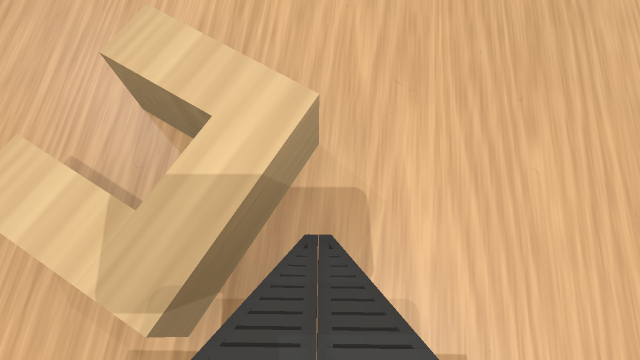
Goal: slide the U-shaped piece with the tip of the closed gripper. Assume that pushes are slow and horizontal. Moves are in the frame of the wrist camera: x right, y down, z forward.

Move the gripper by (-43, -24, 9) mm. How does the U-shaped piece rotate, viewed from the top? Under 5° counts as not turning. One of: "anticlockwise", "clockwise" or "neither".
neither
